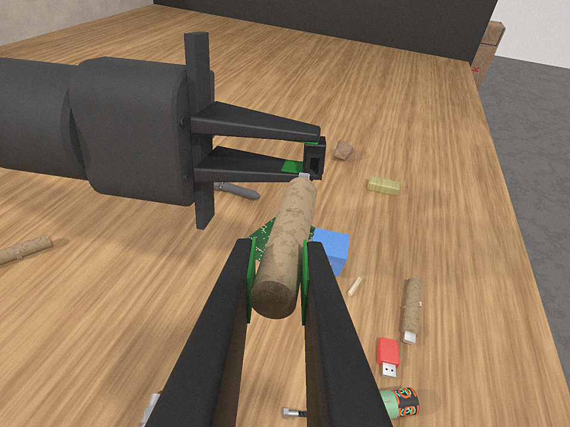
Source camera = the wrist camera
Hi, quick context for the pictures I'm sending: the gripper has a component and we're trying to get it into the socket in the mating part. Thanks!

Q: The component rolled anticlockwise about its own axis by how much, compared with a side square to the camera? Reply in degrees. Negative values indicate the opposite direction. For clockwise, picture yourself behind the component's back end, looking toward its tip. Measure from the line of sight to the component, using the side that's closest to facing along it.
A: 9

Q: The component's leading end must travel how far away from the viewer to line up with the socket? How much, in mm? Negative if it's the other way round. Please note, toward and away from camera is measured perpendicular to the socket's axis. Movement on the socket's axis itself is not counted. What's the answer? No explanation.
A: 4

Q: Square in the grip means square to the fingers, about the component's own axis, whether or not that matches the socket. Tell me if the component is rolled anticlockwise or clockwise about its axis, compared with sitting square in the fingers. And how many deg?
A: 0°

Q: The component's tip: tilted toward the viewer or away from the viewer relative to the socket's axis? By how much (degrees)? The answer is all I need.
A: toward, 1°
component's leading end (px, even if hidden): (303, 182)
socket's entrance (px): (314, 167)
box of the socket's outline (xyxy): [309, 157, 320, 176]
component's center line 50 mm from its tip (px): (288, 241)
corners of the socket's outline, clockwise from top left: (310, 157), (320, 158), (318, 176), (309, 175)
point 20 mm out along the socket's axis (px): (315, 182)
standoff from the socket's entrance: 29 mm
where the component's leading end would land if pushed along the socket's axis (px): (304, 160)
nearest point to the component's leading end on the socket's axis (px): (315, 190)
